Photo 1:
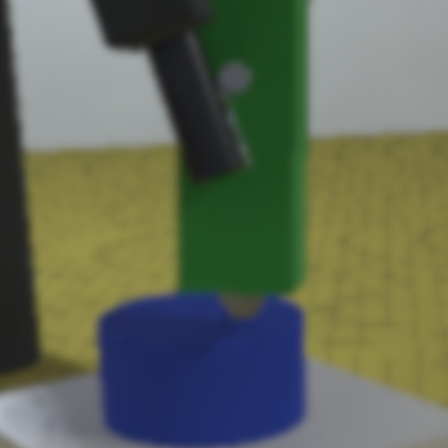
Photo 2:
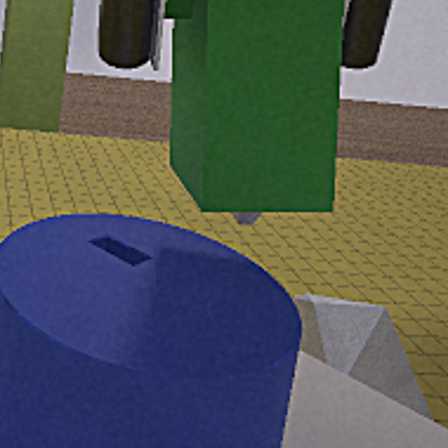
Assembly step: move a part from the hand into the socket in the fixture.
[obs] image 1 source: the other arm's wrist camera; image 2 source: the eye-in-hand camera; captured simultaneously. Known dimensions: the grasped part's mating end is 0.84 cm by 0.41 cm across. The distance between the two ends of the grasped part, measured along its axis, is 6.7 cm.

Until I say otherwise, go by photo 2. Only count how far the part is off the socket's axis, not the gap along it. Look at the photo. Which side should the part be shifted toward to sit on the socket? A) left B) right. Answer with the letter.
A

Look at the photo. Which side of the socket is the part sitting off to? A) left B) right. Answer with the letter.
B

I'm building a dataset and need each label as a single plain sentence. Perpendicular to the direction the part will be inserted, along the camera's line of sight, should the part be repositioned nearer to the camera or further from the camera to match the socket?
It should be repositioned nearer to the camera.

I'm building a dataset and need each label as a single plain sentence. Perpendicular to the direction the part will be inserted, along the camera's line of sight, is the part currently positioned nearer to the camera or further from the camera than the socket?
It is positioned further from the camera.

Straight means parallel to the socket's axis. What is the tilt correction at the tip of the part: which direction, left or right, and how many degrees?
Left, 7°

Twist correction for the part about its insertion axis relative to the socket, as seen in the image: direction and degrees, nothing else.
counterclockwise 44°

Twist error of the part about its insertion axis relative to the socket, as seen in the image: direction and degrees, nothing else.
clockwise 44°

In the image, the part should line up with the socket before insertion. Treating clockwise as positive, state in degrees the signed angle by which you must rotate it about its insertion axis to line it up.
-44°
